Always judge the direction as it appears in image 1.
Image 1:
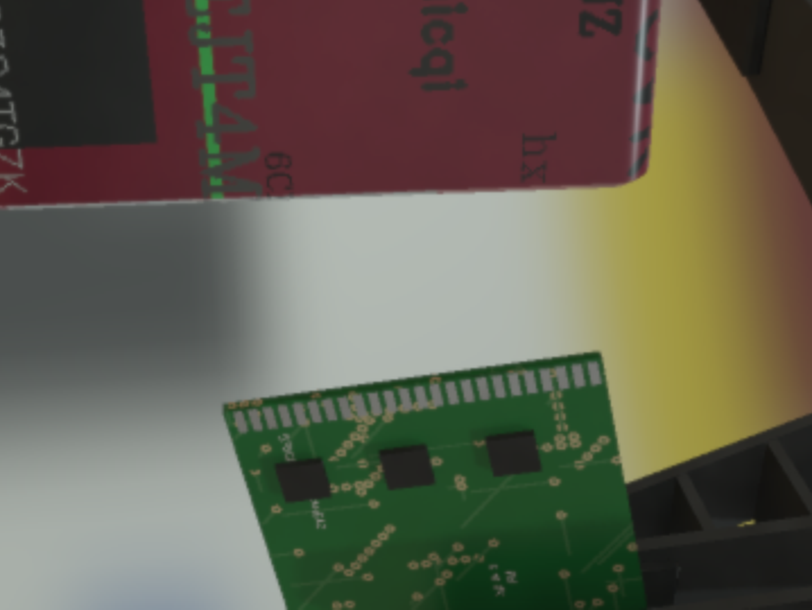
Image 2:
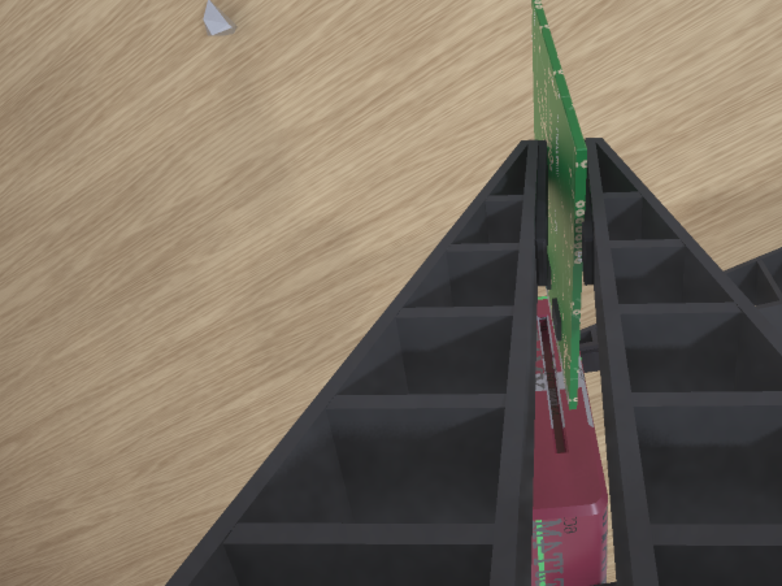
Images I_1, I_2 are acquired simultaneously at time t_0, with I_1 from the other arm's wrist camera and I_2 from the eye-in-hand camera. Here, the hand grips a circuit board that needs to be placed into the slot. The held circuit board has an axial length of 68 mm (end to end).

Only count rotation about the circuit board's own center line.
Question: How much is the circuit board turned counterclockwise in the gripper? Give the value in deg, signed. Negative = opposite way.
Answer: -8

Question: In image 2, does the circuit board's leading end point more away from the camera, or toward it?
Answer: away
